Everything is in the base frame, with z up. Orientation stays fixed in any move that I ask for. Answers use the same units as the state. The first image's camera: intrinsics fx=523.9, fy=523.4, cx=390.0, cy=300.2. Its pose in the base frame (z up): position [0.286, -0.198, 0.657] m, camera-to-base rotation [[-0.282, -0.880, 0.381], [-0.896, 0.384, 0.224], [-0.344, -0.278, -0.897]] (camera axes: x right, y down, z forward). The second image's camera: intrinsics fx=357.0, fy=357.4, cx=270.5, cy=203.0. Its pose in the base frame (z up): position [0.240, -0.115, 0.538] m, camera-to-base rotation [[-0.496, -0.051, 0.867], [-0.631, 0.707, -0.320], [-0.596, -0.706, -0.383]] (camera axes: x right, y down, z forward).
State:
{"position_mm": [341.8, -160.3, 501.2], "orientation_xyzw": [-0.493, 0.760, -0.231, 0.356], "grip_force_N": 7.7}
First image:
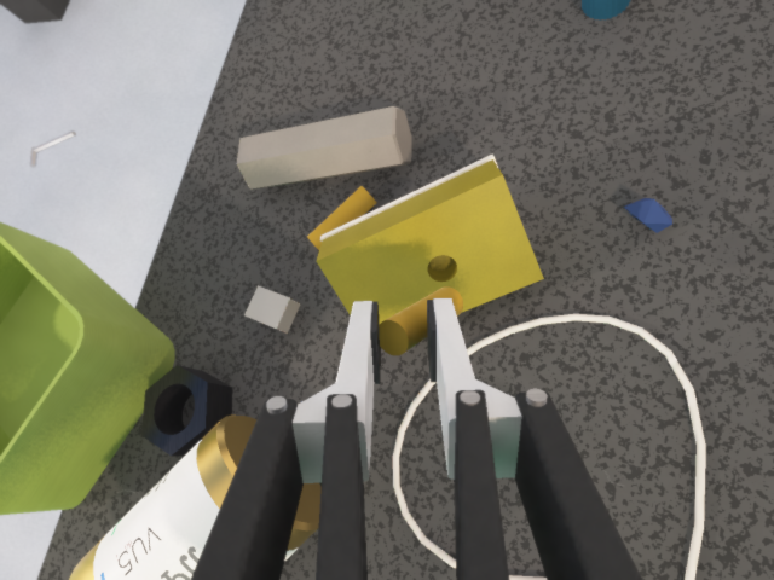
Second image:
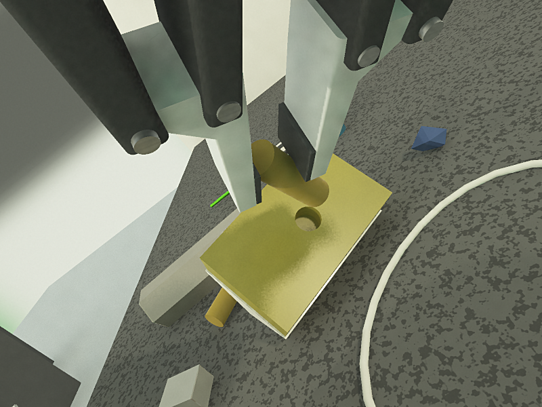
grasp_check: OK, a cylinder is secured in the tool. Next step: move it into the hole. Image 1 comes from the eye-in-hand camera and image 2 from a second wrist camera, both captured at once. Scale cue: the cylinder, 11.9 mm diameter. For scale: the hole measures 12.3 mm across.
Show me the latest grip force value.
7.7 N
